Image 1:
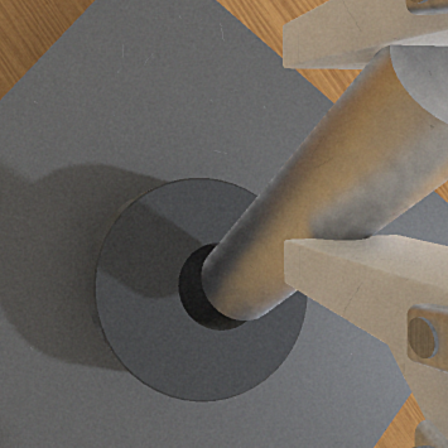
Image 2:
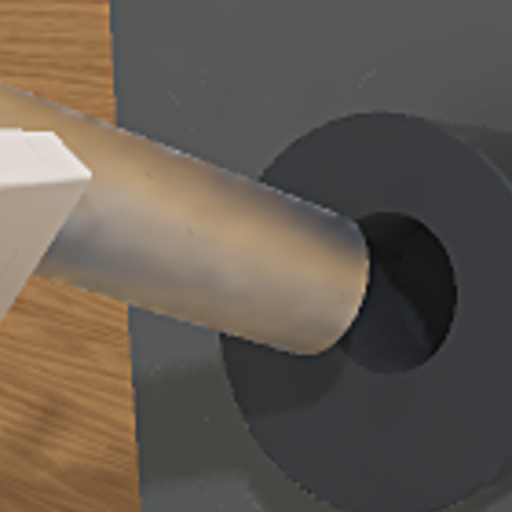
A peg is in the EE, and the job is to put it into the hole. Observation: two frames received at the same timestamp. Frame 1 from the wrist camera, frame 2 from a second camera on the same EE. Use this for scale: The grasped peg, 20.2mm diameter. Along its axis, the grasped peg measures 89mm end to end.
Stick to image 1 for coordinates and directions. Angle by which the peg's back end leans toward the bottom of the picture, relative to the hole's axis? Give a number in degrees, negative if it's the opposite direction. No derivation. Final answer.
-21

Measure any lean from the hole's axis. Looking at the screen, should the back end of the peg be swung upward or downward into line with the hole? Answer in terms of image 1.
downward
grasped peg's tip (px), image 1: [239, 281]
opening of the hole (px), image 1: [220, 286]
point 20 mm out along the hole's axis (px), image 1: [244, 291]
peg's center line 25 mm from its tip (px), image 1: [276, 246]
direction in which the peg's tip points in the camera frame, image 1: [-0.15, 0.49, 0.86]
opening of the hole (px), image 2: [386, 293]
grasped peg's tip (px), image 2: [317, 284]
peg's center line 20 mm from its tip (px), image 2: [201, 244]
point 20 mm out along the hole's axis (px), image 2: [304, 298]
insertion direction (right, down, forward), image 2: [0.70, 0.01, 0.71]
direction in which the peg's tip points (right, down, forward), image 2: [0.82, 0.29, 0.50]
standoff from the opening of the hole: 15.2 mm
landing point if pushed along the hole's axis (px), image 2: [379, 280]
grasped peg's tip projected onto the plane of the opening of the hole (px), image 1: [221, 278]
